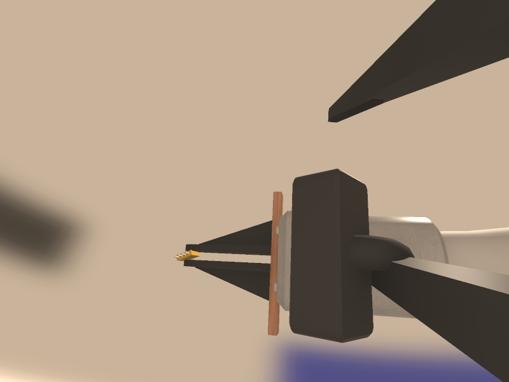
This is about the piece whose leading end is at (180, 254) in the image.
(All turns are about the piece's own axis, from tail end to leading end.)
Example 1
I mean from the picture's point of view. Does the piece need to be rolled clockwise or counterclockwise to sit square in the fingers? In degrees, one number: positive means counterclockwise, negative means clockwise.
-22
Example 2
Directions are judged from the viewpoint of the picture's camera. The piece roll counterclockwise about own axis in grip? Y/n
Yes
